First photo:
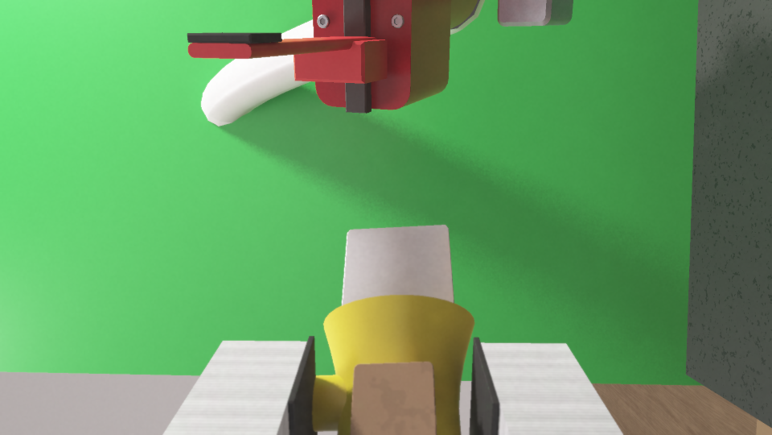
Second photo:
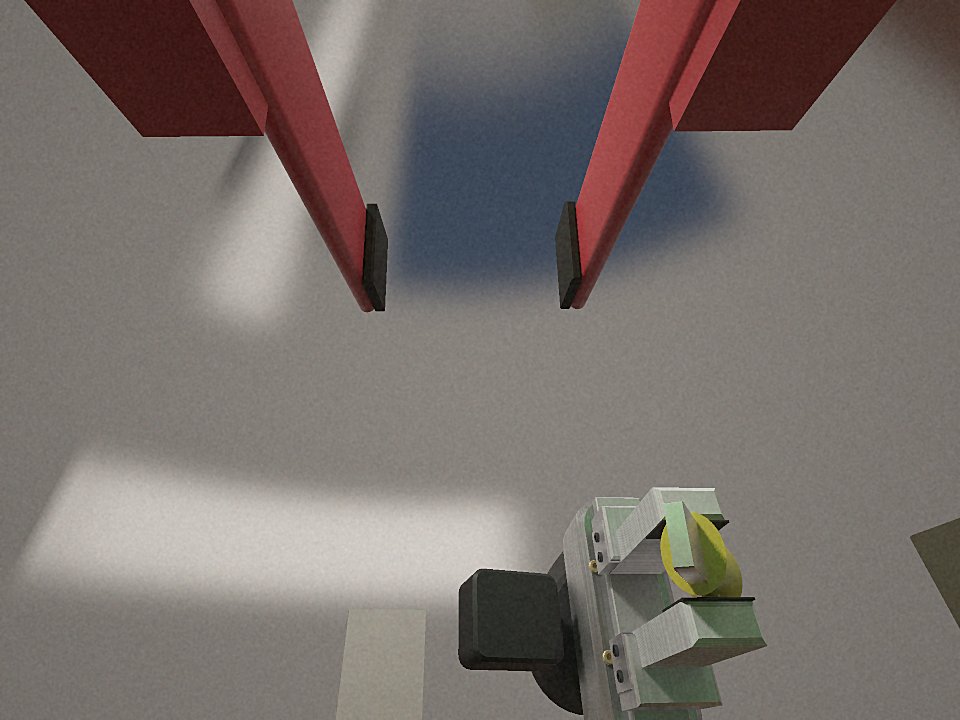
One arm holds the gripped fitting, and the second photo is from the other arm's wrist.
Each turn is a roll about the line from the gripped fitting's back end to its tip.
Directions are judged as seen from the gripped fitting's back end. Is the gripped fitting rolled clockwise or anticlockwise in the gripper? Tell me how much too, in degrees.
Anticlockwise, 5 degrees
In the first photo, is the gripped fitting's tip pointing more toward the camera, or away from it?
Away
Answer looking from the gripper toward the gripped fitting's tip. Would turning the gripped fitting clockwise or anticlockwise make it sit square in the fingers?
Clockwise
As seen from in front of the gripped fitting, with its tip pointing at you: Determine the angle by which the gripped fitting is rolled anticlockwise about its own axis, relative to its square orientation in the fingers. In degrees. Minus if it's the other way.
-5
